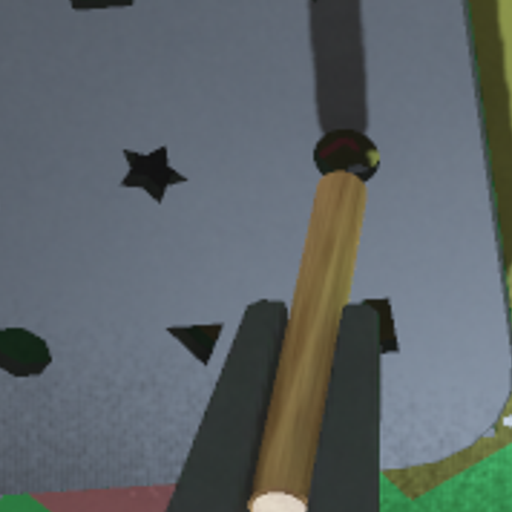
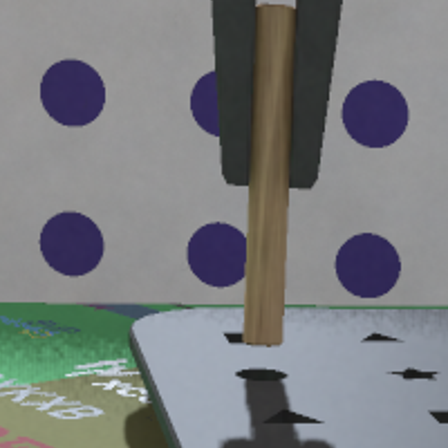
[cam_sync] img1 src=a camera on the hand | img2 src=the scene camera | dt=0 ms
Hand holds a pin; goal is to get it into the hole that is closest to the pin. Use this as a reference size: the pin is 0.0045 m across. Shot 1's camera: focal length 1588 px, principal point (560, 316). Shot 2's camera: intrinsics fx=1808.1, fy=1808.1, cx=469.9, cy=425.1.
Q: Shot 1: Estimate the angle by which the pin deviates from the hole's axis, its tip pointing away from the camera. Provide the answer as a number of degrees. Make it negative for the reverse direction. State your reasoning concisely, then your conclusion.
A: If it were straight, the pin would be seen about 33° from end-on
It's seen about 38° from end-on
Its back end leans 38 - 33 = 5° away from the camera, so its tip points toward the camera
So: -5

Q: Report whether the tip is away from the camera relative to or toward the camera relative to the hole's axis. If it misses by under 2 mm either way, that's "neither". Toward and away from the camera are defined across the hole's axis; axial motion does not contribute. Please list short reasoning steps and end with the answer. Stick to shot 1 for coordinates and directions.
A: Shot 1: tip at (342, 189), hole at (346, 157)
Shot 2: tip at (262, 344), hole at (261, 374)
Let g be the gap along the axis, d the offset away from shot 1's camera, and s the offset to the right in shot 1
s ≈ 0.2 mm
In shot 1 it looks 2.8 mm out along the axis: 0.52 g + 0.85 d = 2.8
In shot 2 it looks 3.4 mm out along the axis: 0.97 g + 0.23 d + 0.04 s = 3.4
Solving: g = 3.2 mm, d = 1.4 mm
So: neither
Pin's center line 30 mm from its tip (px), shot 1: (294, 433)
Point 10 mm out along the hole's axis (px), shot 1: (333, 217)
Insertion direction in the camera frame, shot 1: [0.00, -0.59, 0.81]
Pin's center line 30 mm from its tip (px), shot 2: (273, 76)
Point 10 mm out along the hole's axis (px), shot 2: (264, 287)
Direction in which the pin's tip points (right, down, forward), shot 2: [-0.06, 0.99, 0.16]
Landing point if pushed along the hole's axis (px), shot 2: (261, 371)
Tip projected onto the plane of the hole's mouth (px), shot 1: (346, 170)
